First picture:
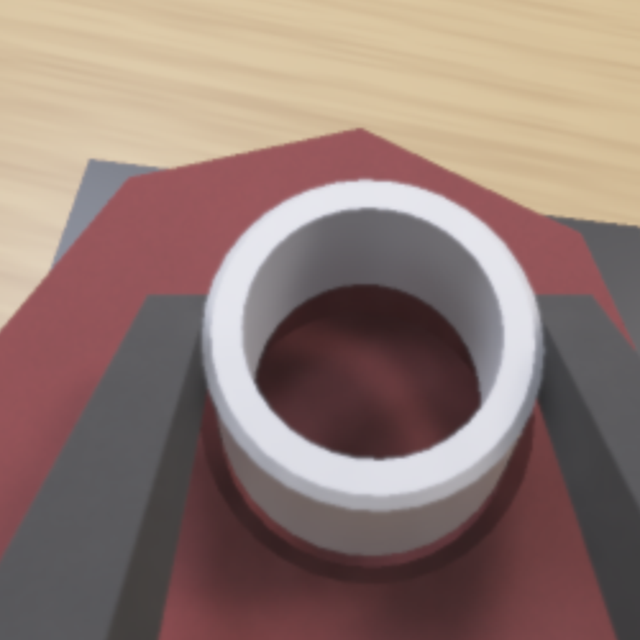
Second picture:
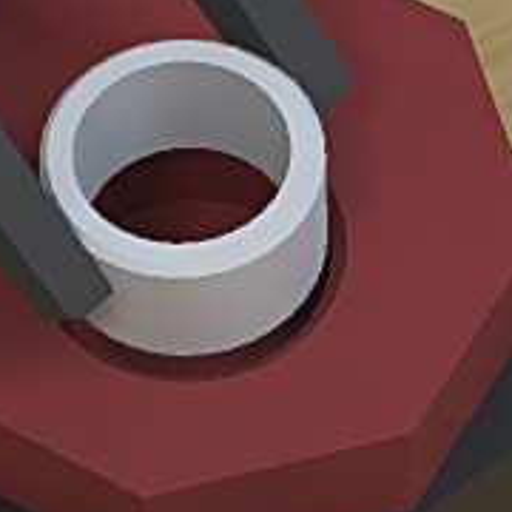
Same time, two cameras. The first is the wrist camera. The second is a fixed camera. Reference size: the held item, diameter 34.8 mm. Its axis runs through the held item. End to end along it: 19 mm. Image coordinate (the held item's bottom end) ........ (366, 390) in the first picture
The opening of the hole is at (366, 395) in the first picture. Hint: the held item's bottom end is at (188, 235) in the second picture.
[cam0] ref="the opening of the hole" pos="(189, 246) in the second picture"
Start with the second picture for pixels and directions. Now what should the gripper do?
It's lined up and straight, so slide it straight in.
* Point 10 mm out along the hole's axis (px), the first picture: (368, 363)
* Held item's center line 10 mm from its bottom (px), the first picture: (369, 357)
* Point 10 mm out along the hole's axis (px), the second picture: (186, 202)
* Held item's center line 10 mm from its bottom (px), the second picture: (184, 192)
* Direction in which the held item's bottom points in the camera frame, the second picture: [0.07, 0.58, 0.81]
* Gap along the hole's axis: 2 mm
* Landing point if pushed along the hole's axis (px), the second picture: (188, 245)
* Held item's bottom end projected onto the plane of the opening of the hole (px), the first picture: (366, 396)
